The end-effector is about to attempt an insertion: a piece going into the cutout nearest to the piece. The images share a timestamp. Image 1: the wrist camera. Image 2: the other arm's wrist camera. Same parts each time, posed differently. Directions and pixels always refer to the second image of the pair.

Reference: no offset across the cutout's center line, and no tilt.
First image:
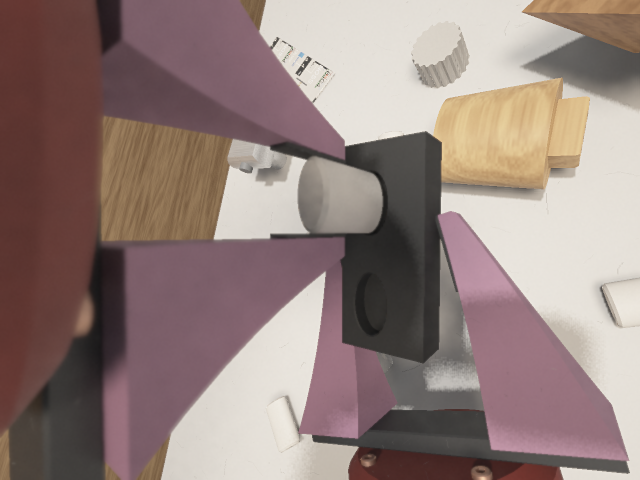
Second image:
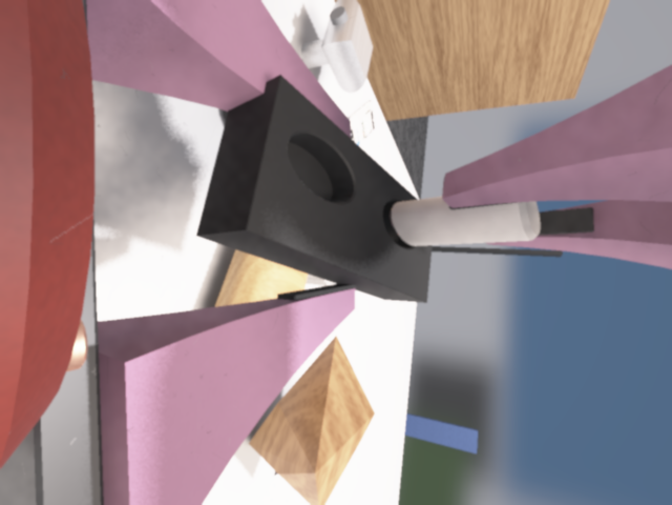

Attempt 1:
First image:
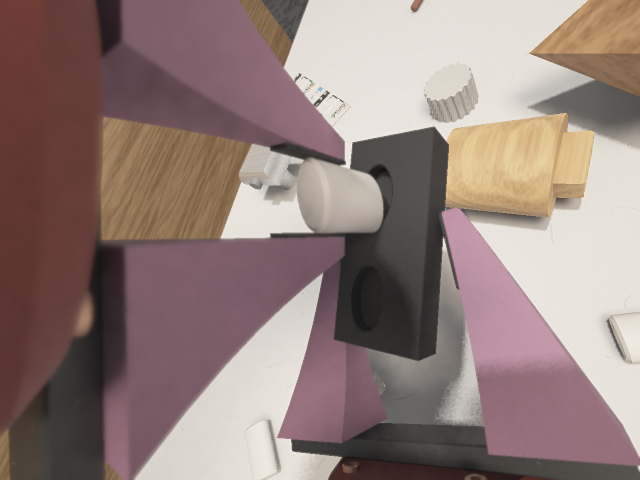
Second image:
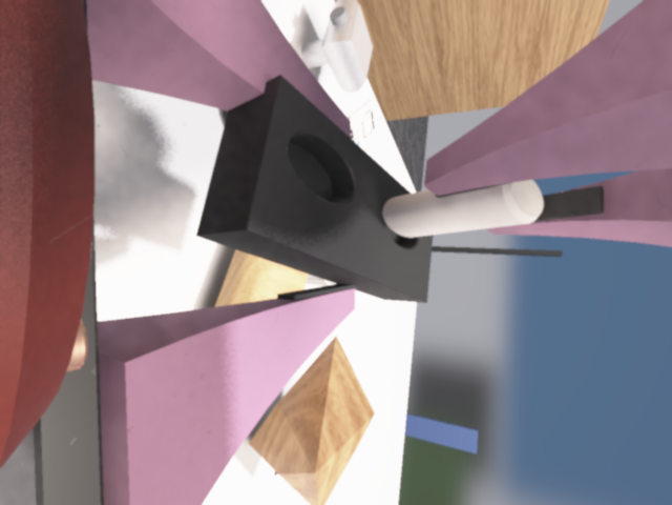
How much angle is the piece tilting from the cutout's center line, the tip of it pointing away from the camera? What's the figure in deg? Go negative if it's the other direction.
+8.8
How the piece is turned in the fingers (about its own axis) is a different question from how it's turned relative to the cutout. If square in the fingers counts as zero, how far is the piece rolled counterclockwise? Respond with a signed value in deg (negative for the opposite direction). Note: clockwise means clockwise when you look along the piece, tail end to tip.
+12.3
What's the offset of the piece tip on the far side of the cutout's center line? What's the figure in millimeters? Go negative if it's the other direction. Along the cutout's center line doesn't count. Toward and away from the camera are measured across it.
-2.3
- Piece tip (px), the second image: (403,217)
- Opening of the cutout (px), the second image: (402,225)
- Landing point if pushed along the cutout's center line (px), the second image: (398,218)
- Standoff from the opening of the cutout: 1.6 mm

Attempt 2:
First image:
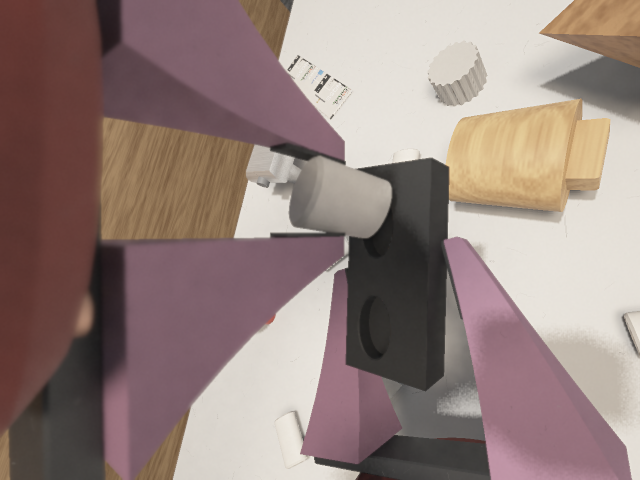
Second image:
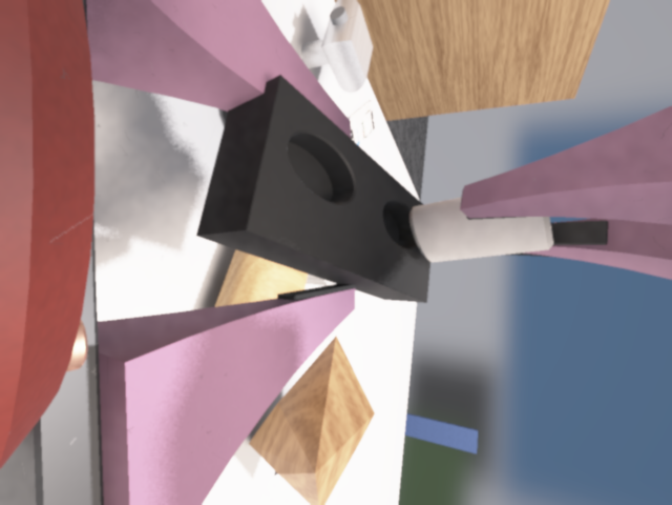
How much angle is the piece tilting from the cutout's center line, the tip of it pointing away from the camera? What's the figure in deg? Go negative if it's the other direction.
-6.4
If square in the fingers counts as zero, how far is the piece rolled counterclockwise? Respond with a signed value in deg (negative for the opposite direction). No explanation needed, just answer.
-24.6
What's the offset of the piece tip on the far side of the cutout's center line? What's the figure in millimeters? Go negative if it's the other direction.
+4.2
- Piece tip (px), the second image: (420,236)
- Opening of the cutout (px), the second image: (402,225)
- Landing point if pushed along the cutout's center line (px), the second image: (410,236)
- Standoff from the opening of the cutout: 3.2 mm
